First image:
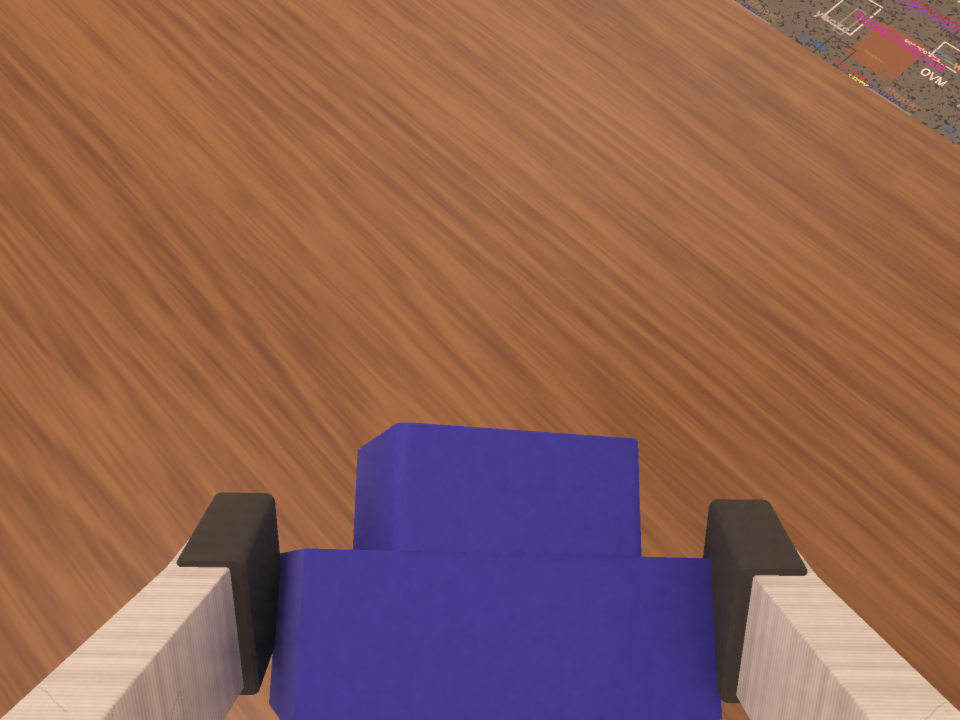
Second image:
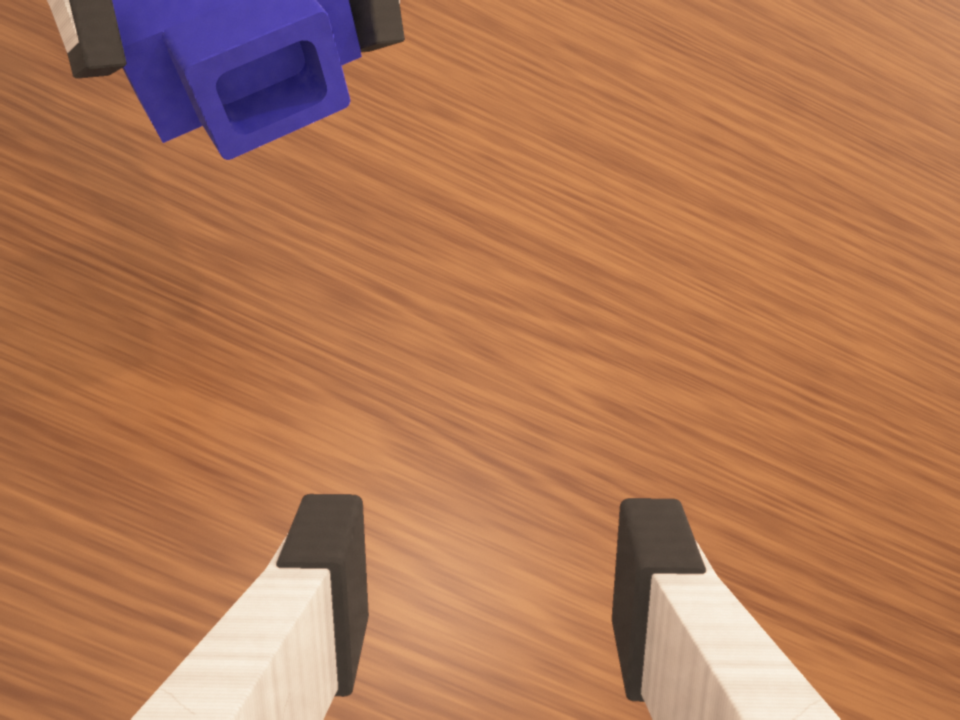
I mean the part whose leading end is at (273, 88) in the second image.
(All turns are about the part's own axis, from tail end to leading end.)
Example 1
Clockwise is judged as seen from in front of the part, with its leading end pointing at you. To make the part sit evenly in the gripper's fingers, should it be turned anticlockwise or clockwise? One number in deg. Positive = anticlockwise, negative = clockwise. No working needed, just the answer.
-19
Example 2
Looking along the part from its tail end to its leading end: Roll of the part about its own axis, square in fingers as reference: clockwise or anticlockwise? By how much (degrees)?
Clockwise, 19°
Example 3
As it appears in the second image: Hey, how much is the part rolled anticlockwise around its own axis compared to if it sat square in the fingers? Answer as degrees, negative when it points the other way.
19
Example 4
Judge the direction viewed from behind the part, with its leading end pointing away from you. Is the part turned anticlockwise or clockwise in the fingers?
Clockwise
